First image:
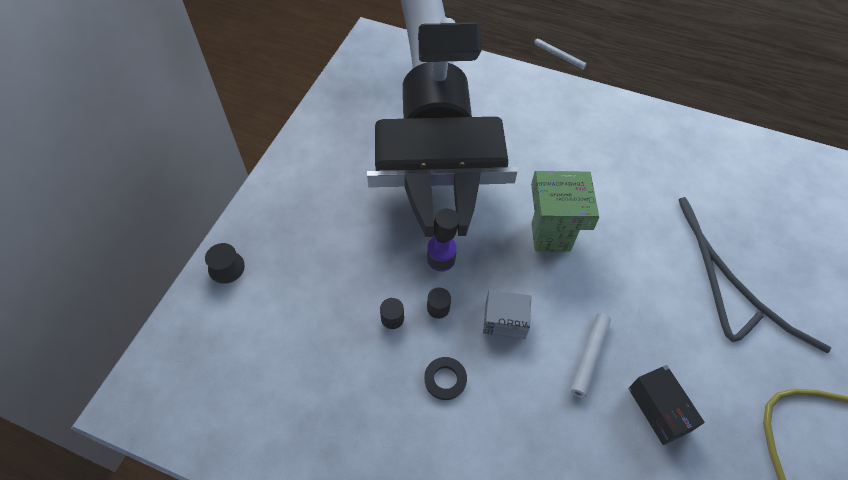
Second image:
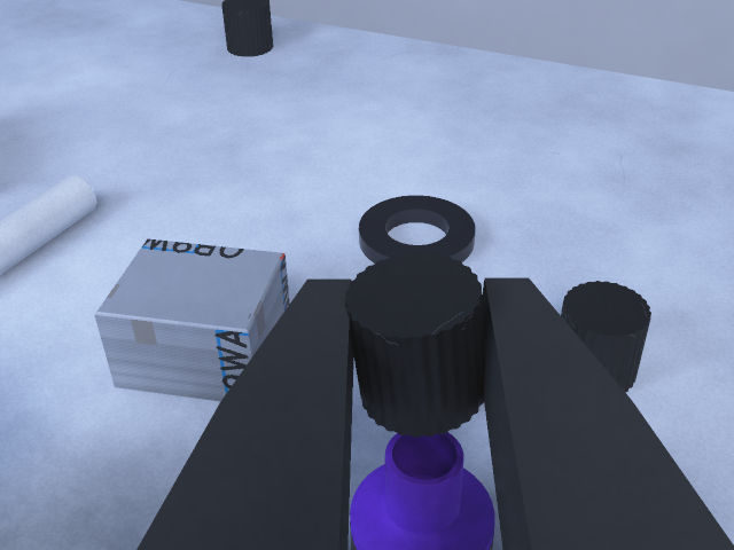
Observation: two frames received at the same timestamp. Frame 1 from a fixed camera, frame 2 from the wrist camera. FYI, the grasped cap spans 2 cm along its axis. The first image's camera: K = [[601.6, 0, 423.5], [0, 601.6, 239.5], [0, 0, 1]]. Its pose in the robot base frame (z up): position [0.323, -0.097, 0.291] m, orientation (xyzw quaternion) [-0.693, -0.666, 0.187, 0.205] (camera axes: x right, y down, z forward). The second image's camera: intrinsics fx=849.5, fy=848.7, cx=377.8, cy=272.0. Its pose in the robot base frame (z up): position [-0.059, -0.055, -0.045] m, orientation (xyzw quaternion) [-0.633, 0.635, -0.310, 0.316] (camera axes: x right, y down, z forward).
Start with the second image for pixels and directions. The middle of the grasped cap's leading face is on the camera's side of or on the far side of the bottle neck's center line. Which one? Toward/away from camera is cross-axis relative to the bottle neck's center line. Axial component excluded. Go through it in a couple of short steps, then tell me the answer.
The second image: bottom at [423, 389], bottle neck at [424, 453]
The first image: bottom at [444, 231], bottle neck at [442, 237]
Let g be the gap along the axis, d the offset away from the second image's camera, and s the offset to the right in the second image
s ≈ -0.6 mm
In the second image it looks 10.3 mm out along the axis: 0.65 g + 0.76 d = 10.3
In the first image it looks 5.5 mm out along the axis: 0.54 g - 0.84 d - 0.05 s = 5.5
Solving: g = 13.4 mm, d = 2.1 mm
=> Far side

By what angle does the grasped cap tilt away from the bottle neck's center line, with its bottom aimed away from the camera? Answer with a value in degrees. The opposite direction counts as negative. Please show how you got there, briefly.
Bottom at [423, 389]
20 mm back along its center line: [413, 294]
If it were straight, that would be at [426, 295]
The difference has a component of 0.7 px away from the camera
At about 4.18 px/mm, that's 0.7 / 4.18 = 0.2 mm
Its top leans asin(0.2 / 20) = 1° that way, so its bottom points towards the camera
=> -1

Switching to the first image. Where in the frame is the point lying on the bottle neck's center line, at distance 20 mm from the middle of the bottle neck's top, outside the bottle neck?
[443, 225]

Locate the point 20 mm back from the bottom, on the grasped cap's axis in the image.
[447, 218]

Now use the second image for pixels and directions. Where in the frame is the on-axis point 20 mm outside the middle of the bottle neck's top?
[427, 369]

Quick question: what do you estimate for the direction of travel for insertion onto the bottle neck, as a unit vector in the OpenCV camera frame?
[0.01, 0.79, 0.61]

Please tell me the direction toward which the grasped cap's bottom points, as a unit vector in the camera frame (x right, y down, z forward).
[0.11, 0.80, 0.59]

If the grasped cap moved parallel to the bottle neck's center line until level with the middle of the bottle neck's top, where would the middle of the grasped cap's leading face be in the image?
[421, 444]

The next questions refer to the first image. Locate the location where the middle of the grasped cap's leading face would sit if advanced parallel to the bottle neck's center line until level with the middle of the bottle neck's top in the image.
[443, 239]

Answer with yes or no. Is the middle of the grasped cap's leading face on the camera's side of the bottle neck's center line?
Yes
